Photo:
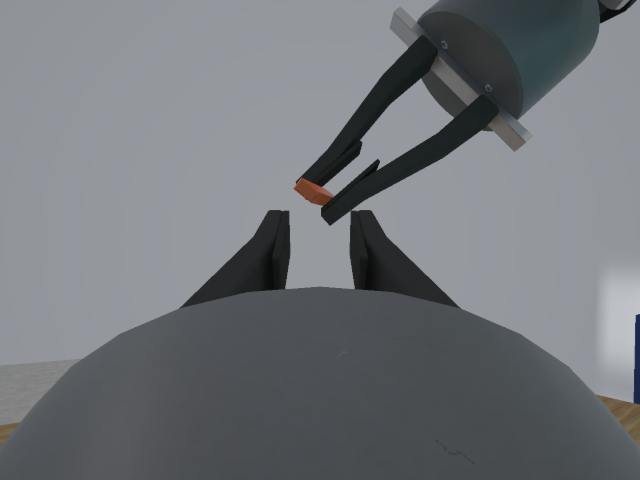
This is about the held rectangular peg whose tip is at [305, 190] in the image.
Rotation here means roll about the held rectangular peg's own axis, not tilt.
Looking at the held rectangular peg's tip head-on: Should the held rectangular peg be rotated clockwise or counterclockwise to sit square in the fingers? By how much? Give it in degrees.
clockwise, 9°

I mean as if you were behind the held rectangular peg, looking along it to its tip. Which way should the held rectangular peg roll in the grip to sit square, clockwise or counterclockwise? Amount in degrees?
counterclockwise, 9°

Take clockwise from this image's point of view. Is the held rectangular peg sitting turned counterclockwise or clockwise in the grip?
counterclockwise
